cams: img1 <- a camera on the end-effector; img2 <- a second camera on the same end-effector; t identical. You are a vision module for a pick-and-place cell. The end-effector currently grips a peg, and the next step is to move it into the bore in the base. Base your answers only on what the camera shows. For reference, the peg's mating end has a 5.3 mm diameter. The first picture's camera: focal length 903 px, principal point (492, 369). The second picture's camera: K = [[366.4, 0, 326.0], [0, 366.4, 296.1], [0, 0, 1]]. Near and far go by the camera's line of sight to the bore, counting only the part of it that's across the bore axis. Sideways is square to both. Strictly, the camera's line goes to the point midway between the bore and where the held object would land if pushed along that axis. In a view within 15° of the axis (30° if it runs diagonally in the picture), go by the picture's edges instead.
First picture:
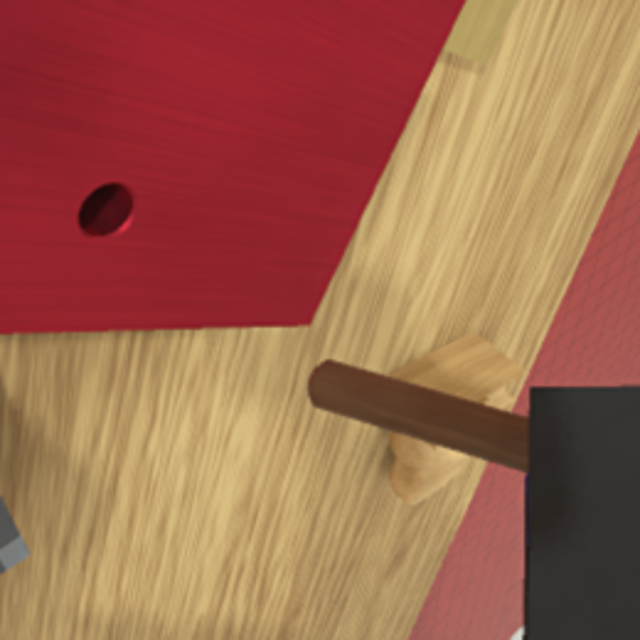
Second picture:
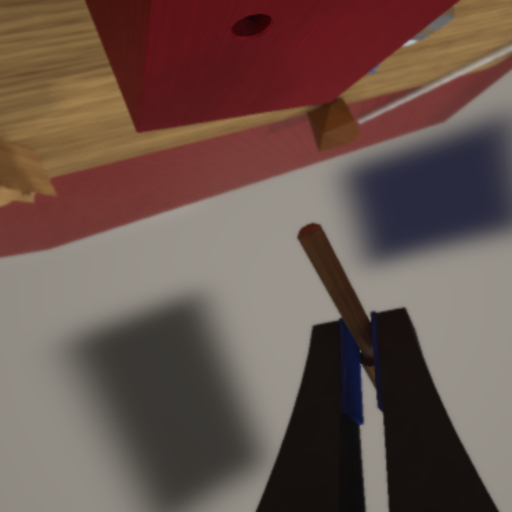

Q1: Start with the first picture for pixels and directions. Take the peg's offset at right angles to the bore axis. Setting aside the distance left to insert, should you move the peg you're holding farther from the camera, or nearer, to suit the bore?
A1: Nearer
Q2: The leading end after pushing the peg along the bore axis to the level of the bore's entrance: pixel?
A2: (115, 217)
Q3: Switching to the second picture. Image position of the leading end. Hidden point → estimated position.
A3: (307, 228)
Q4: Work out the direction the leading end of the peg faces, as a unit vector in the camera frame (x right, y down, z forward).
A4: [-0.43, -0.75, -0.50]
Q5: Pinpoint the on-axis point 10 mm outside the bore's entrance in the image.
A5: (270, 89)
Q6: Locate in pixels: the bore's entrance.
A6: (252, 27)
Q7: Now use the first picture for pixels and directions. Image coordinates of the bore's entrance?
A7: (108, 212)
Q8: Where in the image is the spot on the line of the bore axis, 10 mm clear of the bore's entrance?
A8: (161, 255)
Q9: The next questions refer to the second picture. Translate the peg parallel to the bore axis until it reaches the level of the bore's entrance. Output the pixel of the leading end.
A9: (246, 31)
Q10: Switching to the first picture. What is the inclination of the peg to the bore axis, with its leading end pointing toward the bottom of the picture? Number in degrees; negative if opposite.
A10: 20
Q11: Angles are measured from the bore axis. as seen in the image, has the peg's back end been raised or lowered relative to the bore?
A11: it's been raised.
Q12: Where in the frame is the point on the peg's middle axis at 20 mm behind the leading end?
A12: (492, 434)
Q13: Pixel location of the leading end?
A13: (316, 381)
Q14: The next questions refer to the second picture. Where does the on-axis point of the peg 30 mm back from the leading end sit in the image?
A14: (364, 335)
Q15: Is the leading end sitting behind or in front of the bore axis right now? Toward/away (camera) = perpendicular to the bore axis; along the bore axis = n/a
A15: behind
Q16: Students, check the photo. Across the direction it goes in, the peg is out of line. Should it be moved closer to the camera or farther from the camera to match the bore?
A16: Closer
